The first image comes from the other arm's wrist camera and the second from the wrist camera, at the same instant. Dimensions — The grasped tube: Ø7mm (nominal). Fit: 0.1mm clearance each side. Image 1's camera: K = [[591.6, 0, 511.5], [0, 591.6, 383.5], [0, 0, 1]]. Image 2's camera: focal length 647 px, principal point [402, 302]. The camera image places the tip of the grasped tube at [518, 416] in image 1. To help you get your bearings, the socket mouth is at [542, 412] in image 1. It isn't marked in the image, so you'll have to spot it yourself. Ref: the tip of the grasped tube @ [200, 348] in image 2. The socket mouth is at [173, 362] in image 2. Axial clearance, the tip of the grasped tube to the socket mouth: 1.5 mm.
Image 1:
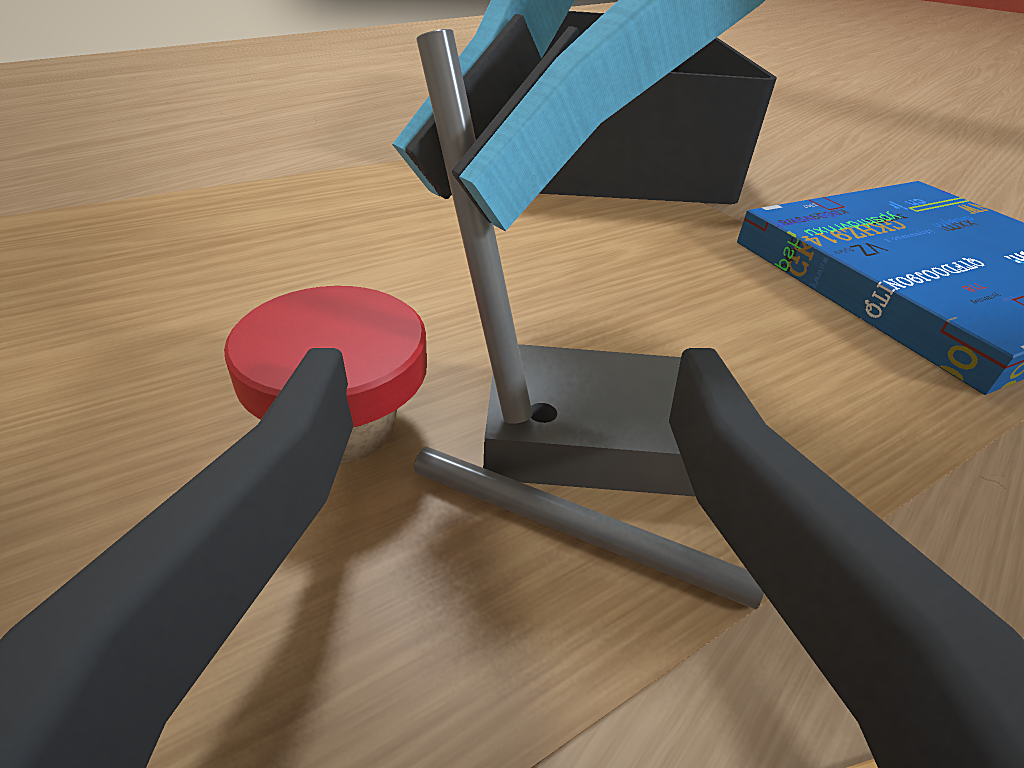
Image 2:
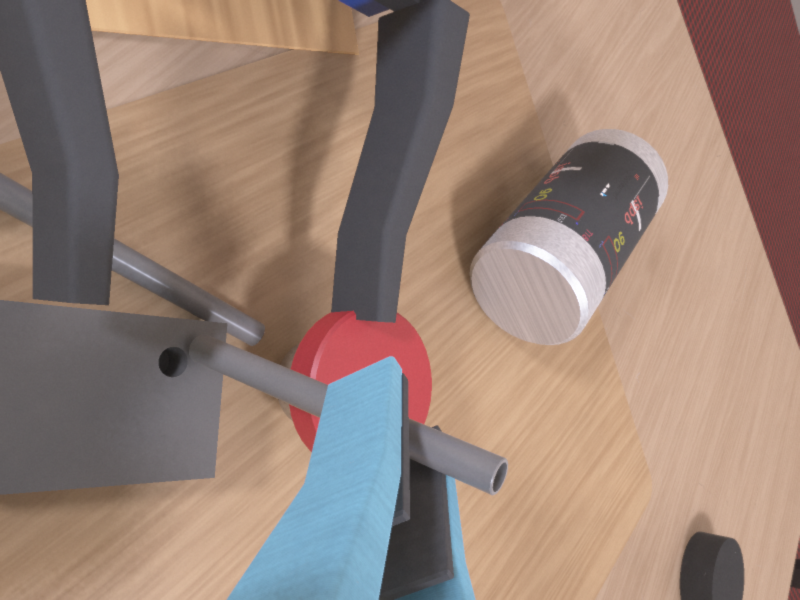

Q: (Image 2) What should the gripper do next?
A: Swing the grasped tube's back end 16° up in the image and 16° towards the camera, pivoting on its tip. Shift the grasped tube 3.5 mm down in the image and 6.0 mm towards the camera. Then guide it straight in.
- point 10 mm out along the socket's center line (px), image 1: [546, 380]
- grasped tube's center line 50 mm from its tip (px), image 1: [470, 200]
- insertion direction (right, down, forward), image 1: [-0.06, 0.77, 0.63]
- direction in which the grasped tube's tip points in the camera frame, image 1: [0.20, 0.90, 0.38]
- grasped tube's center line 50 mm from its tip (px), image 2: [365, 419]
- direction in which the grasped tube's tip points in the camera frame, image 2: [-0.82, -0.25, 0.51]
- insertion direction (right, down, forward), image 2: [-0.70, 0.04, 0.72]
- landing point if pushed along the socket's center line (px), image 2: [197, 348]
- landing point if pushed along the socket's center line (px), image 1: [517, 420]

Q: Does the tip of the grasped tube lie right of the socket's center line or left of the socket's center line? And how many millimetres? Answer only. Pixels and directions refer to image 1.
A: left, 5.7 mm

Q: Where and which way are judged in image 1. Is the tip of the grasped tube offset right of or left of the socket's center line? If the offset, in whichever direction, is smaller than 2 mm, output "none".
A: left
